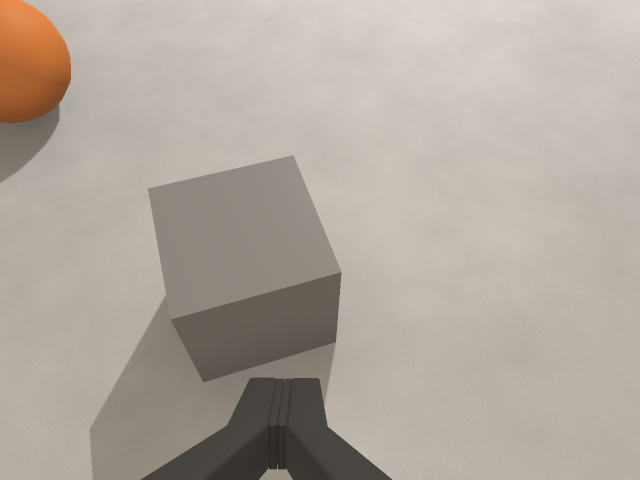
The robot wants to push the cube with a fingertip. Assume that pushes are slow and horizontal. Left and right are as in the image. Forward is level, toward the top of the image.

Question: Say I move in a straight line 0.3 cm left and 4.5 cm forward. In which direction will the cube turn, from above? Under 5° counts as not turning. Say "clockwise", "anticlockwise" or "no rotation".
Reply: anticlockwise

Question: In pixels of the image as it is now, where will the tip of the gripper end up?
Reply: (281, 272)

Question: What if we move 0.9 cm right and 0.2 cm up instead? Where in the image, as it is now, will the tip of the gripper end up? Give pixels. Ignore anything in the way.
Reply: (315, 395)

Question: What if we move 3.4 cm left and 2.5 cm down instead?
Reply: (191, 420)

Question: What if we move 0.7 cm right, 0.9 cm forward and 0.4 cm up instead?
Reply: (307, 365)
